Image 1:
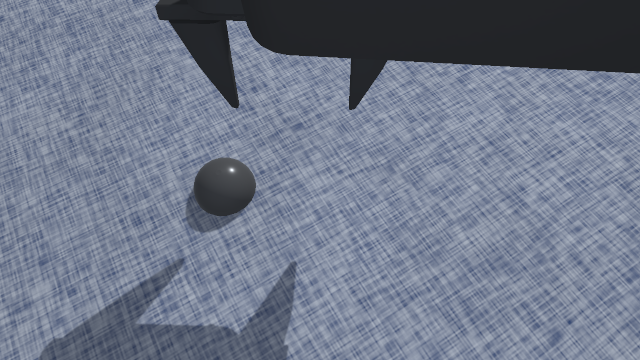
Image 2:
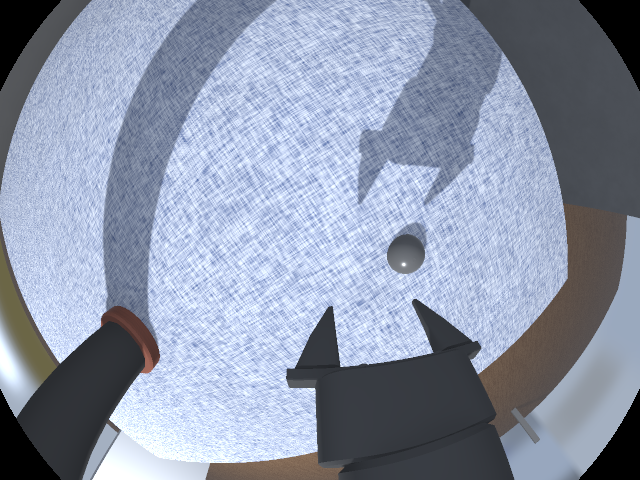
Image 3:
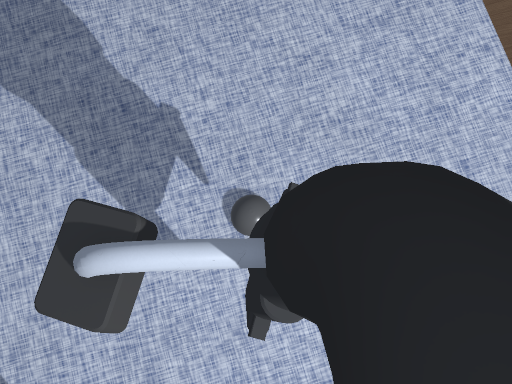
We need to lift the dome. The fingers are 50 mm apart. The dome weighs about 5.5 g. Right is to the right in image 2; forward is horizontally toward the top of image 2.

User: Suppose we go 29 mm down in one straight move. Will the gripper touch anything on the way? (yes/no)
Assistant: no
